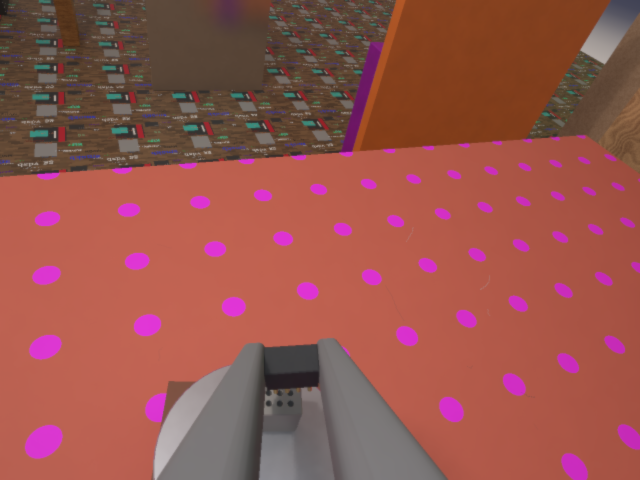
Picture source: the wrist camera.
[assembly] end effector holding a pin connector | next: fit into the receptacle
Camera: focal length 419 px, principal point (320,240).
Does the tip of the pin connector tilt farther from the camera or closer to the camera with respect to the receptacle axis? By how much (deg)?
farther, 7.9°
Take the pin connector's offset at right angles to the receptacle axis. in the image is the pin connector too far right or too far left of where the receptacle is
too far right
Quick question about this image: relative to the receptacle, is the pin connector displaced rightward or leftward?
It's displaced rightward.
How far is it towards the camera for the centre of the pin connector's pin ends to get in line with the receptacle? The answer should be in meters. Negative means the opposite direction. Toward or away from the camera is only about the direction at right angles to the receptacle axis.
0.0017
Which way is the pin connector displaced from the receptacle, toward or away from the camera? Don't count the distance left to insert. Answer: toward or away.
away
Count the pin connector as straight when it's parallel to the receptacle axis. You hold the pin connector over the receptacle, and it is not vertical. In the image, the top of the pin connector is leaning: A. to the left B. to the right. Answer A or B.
A
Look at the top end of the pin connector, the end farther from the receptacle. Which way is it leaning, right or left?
Left
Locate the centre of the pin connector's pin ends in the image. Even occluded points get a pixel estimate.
(292,384)
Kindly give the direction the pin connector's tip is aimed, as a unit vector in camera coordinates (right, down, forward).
[-0.03, 0.63, 0.77]
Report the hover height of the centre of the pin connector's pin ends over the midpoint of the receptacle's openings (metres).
0.0084 m
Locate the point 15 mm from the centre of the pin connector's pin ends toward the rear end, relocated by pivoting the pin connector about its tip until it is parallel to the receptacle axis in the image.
(300,361)
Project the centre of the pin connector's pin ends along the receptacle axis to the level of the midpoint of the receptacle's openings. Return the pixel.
(288,396)
